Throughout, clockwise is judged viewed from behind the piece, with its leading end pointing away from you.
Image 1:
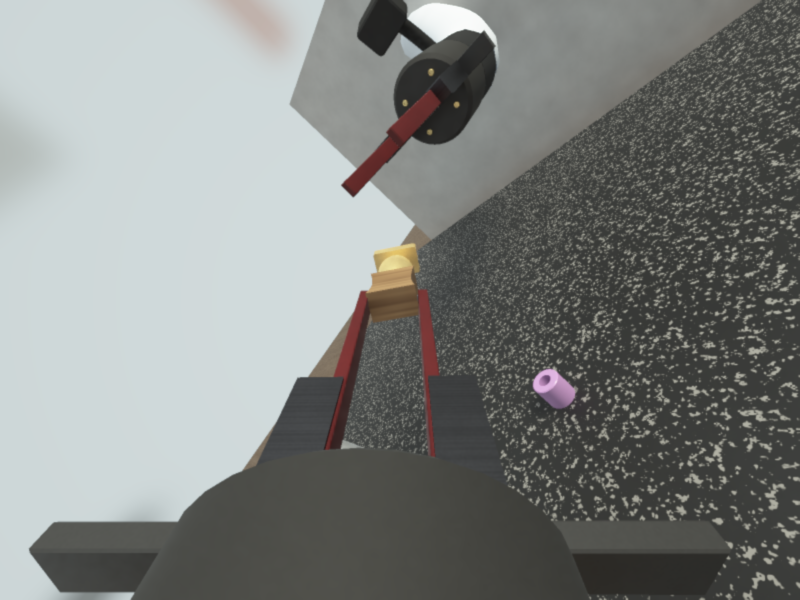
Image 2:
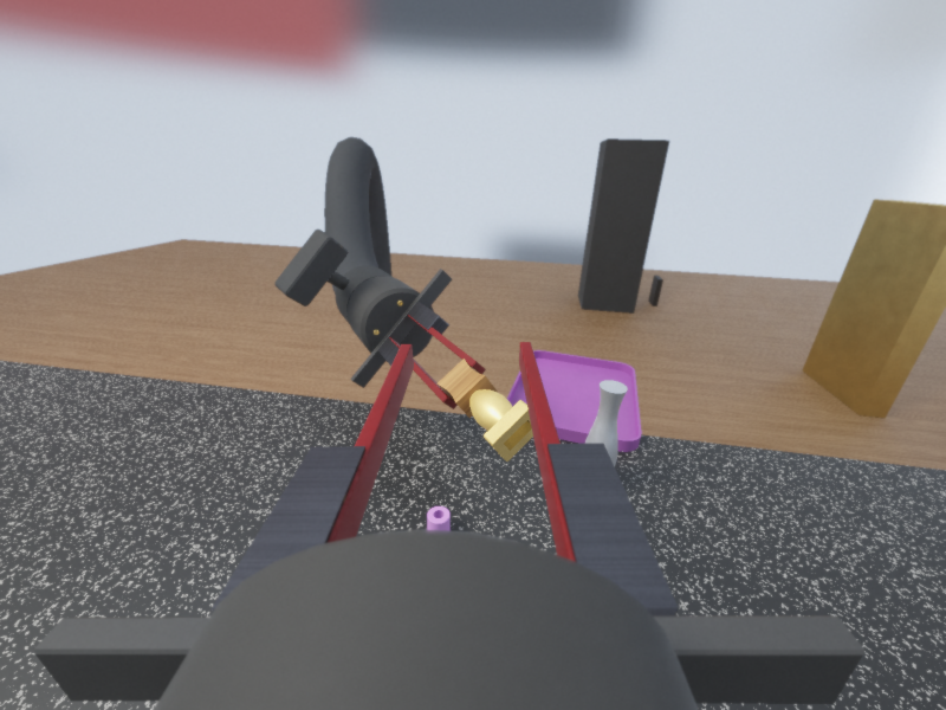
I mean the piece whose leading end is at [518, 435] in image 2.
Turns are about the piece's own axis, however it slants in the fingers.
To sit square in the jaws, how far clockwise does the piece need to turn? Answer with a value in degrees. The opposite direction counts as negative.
10
